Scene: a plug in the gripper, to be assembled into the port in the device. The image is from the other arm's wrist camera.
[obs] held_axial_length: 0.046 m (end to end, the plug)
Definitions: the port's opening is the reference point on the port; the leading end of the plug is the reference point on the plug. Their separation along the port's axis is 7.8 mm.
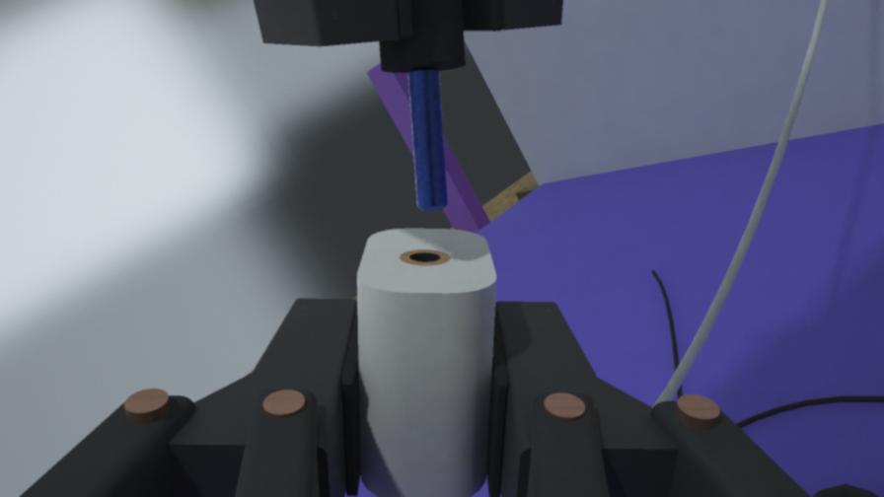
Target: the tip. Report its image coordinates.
(432, 209)
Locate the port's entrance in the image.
(425, 257)
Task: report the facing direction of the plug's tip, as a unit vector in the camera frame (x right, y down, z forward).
[0.07, 0.99, 0.14]
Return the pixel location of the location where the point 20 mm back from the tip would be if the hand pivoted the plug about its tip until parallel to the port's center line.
(435, 48)
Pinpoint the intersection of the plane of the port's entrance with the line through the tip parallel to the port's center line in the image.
(431, 266)
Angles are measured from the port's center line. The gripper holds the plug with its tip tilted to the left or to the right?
The tip is tilted to the right.
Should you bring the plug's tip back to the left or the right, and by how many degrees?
The left, 5°
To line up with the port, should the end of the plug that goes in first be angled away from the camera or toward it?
away
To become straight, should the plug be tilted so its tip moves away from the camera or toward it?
It should be tilted so its tip moves away from the camera.
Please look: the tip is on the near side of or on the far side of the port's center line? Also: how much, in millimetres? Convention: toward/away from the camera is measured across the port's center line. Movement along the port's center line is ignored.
Near side, 4 mm
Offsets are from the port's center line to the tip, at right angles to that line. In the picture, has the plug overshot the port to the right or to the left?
It has overshot to the right.
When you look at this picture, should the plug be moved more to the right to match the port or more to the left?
left
